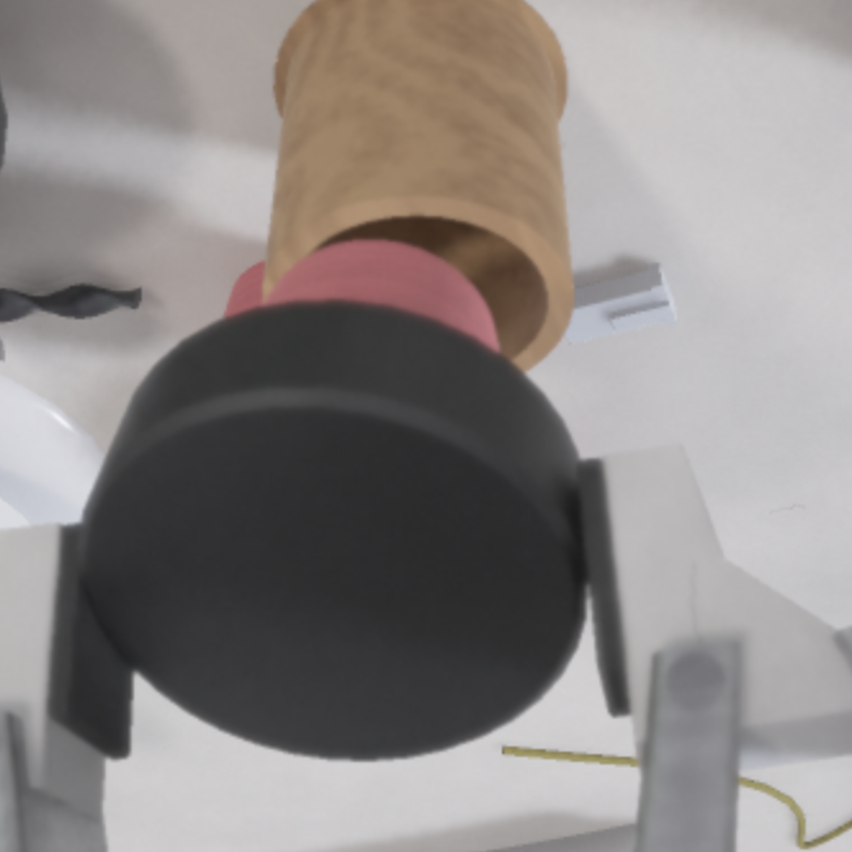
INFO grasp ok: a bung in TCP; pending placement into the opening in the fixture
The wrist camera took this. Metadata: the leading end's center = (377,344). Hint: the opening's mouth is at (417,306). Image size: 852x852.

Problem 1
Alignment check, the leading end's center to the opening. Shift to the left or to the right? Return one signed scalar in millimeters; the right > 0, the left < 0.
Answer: 4.5
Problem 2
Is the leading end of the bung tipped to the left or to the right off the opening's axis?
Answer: Right
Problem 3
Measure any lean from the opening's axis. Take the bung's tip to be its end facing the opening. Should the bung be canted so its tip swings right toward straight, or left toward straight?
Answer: Left
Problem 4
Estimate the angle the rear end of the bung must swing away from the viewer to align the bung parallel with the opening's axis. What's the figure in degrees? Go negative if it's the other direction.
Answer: 17.5
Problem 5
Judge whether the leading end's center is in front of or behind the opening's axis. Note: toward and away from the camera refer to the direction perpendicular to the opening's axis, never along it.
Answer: In front
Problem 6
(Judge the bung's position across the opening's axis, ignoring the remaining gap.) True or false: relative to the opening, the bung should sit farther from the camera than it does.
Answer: True
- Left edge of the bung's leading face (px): (260,335)
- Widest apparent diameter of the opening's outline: 260 px
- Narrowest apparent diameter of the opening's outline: 169 px
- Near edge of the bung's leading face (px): (382,240)
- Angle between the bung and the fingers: 23.9°
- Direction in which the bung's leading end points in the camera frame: [0.11, -0.56, 0.82]
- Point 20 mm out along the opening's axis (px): (415,442)
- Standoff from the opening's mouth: 14.3 mm
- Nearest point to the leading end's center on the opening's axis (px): (416,402)
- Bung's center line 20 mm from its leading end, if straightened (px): (371,501)
